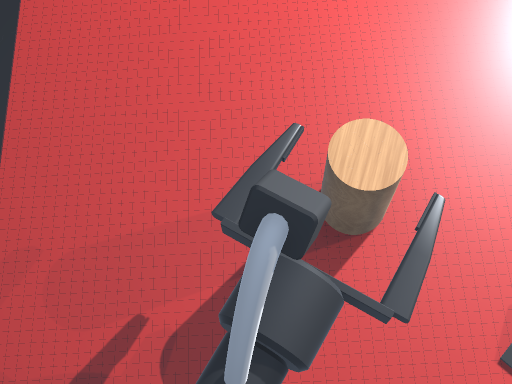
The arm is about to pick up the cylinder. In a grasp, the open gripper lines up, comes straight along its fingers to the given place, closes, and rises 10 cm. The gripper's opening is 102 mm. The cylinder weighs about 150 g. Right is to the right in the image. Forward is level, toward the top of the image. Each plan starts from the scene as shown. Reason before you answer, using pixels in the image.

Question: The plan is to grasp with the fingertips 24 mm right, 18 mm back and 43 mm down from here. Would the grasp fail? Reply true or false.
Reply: Open fingertips: (333, 175) and (454, 237)
Their height above the table: 51 mm
Way in: a finger hits the cylinder at (325, 185).
Answer: true

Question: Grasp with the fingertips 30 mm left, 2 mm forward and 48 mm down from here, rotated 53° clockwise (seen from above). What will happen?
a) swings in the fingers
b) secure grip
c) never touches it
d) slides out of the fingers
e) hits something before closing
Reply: Open fingertips: (310, 126) and (330, 246)
Their height above the table: 47 mm
Way in: clear.
Between the pads: nothing. They close 2 mm short of it.
Answer: c

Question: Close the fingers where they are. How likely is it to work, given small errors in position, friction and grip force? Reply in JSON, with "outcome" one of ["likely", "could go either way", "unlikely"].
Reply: Open fingertips: (304, 128) and (433, 193)
Their height above the table: 95 mm
Way in: clear.
The fingers overlap it by 25 mm from their tips.
Width at the pads: 55 mm
Once gripped, the pads press on it about 10° from head-on.
Weight: about 150 g
Center of mass: (359, 180)
The pads can hold that.
Answer: {"outcome": "likely"}

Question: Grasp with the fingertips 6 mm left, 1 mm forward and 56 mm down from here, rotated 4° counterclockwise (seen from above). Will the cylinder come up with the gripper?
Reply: Open fingertips: (291, 162) and (410, 215)
Their height above the table: 39 mm
Way in: clear.
The fingers overlap it by 23 mm from their tips.
Width at the pads: 54 mm
Once gripped, the pads press on it about 15° from head-on.
Weight: about 150 g
Center of mass: (359, 180)
The pads can hold that.
Answer: Yes
